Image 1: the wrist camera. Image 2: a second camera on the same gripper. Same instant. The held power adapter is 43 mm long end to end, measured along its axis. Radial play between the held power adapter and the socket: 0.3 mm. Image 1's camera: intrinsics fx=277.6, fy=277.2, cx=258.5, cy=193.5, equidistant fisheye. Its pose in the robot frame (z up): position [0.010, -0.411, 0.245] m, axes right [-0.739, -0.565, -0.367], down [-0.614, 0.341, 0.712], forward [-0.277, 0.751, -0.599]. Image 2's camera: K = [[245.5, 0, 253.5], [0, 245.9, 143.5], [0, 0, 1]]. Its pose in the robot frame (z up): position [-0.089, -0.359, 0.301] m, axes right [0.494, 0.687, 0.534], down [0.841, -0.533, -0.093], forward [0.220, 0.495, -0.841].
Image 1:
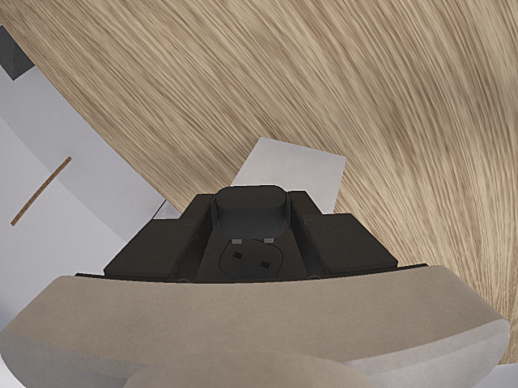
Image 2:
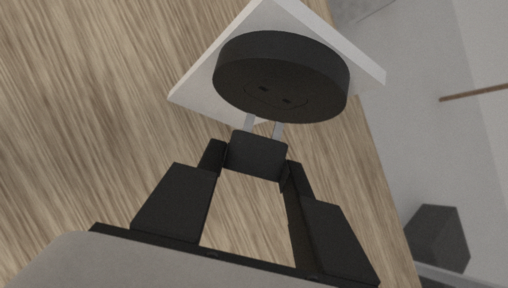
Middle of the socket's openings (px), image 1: x=251, y=259
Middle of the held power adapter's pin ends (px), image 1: x=252, y=241
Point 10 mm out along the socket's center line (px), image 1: x=250, y=253
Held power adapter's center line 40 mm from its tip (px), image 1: x=250, y=200
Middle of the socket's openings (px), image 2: x=275, y=95
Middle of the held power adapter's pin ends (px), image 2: x=265, y=118
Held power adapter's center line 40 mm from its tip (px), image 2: x=251, y=170
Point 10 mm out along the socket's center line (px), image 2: x=272, y=107
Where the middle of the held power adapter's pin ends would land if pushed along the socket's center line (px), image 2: x=270, y=97
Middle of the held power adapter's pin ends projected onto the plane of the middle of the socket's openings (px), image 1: x=254, y=253
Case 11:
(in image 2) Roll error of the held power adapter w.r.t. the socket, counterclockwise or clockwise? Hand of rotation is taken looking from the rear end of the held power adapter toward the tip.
Counterclockwise
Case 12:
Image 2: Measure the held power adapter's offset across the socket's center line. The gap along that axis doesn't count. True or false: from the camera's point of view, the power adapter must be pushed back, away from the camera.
False
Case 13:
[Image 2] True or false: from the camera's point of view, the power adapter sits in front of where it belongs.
False
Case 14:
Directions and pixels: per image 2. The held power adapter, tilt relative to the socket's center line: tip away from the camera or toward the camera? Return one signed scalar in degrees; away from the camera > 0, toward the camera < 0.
-6.2
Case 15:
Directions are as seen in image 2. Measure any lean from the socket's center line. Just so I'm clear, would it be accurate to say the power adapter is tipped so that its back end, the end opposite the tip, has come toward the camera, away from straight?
No
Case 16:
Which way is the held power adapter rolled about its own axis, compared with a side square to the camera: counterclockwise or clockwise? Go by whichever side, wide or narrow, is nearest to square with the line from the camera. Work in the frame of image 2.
Clockwise
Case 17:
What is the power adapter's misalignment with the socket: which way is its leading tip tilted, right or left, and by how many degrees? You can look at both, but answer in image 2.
Right, 2.1 degrees
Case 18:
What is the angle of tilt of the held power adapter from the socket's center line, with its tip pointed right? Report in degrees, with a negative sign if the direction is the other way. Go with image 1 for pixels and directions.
-1.7
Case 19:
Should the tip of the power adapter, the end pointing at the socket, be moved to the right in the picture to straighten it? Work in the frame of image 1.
Yes
